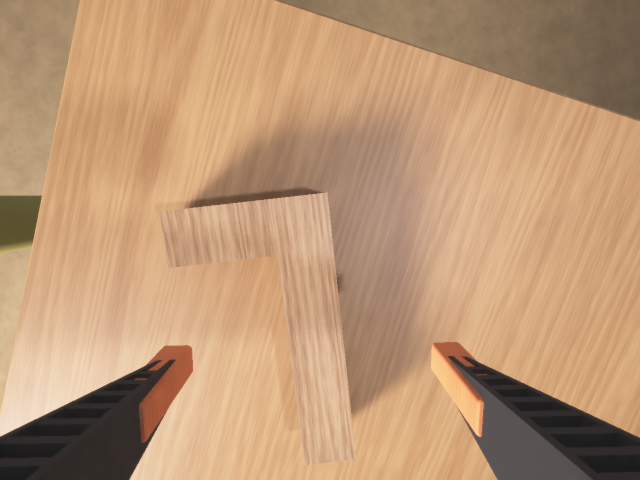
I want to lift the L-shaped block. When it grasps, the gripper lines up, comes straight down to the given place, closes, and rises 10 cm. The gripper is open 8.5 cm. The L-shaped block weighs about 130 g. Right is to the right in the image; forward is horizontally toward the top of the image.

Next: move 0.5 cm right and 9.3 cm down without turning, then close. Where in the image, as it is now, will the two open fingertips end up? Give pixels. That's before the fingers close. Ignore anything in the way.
(253, 288) and (388, 287)

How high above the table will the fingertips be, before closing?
0.6 cm

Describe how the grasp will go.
It's held firmly, and lifts cleanly.

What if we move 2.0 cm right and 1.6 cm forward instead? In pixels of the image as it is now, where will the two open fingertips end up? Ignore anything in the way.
(248, 315) and (488, 313)

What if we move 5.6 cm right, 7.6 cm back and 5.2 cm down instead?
(338, 445) and (495, 442)

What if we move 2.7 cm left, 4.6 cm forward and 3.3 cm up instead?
(24, 243) and (376, 241)

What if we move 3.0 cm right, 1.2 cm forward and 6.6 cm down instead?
(289, 279) and (444, 278)

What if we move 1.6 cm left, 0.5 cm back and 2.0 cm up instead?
(116, 407) and (401, 403)

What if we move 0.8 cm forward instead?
(192, 338) and (431, 336)

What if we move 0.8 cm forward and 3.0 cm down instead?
(216, 309) and (408, 307)
